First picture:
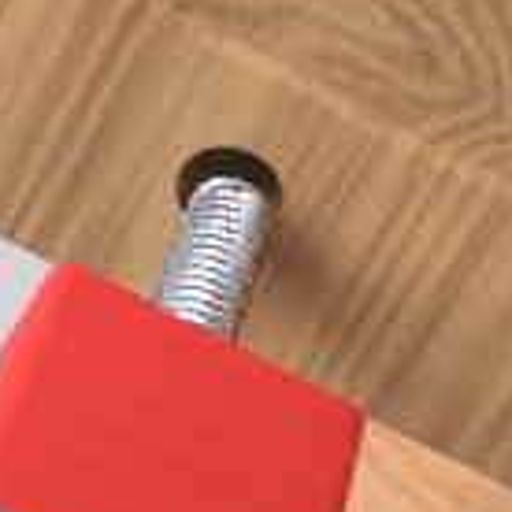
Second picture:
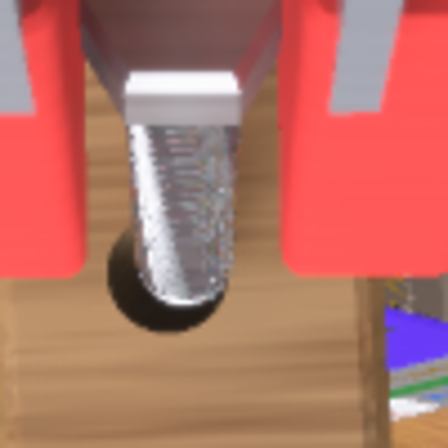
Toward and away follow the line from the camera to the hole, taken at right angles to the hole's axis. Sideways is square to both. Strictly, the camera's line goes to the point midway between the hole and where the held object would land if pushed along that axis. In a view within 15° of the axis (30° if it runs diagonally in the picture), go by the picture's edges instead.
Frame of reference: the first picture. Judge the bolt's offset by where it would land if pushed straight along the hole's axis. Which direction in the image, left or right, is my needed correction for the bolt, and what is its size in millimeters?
Left, 0.6 mm

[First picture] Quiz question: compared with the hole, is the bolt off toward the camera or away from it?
Away from it

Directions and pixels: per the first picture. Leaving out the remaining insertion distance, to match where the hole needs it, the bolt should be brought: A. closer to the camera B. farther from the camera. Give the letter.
A

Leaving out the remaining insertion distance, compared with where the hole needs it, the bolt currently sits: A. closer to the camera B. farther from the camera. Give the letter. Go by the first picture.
B
